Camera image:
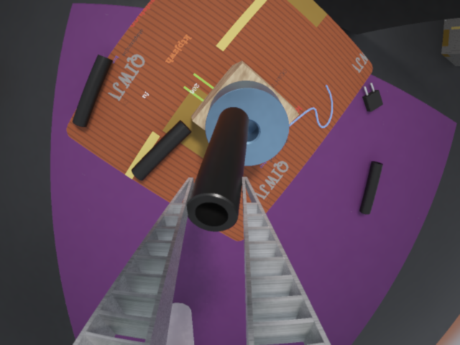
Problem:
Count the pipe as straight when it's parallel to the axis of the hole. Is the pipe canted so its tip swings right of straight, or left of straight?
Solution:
Right
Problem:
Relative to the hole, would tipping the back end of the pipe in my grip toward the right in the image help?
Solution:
Yes
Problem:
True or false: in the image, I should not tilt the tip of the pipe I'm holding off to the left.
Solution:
False
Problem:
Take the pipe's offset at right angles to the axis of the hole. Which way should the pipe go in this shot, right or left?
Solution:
It should go right.
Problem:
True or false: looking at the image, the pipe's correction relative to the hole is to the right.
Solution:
True
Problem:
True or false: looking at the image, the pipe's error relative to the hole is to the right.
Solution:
False
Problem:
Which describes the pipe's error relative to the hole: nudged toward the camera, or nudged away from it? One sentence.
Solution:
It's nudged toward the camera.
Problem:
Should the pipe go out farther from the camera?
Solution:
Yes
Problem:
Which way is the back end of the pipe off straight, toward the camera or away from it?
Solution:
Away from the camera, by 3°.
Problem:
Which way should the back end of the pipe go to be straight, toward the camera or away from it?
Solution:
Toward the camera, by 3°.
